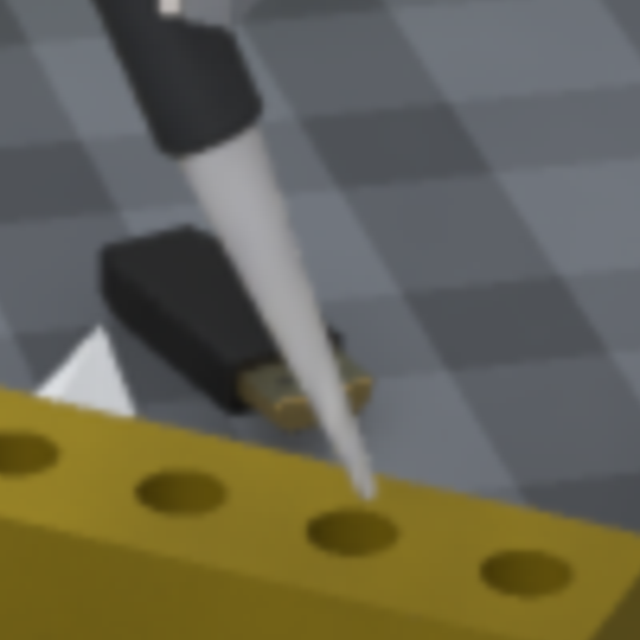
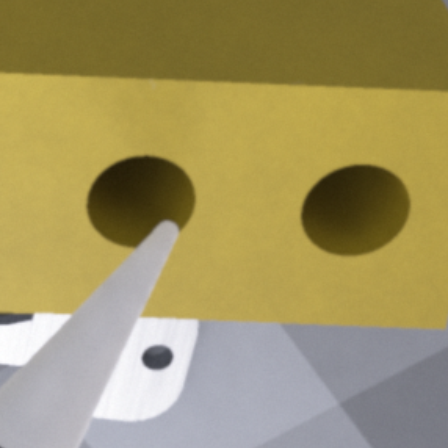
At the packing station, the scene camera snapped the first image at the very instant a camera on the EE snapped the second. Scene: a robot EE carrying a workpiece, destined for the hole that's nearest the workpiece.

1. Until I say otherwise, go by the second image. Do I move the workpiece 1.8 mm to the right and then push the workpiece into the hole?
Not yet. That move goes the wrong way. Swing the workpiece's back end 25.0° to the right and 10.0° away from the viewer, pivoting on its tip. Shift the workpiece 1.8 mm to the left. Then guide it straight in.
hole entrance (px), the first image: (352, 532)
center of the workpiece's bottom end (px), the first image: (370, 495)
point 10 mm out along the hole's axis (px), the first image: (355, 446)
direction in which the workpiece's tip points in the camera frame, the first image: [0.39, 0.82, 0.41]
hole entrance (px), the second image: (141, 202)
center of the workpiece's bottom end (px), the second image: (168, 230)
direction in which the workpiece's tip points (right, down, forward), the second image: [0.45, -0.40, 0.80]
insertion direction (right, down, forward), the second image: [0.00, -0.48, 0.88]
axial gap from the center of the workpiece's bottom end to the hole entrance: 4.7 mm
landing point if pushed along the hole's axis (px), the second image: (161, 201)
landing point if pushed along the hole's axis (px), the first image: (368, 535)
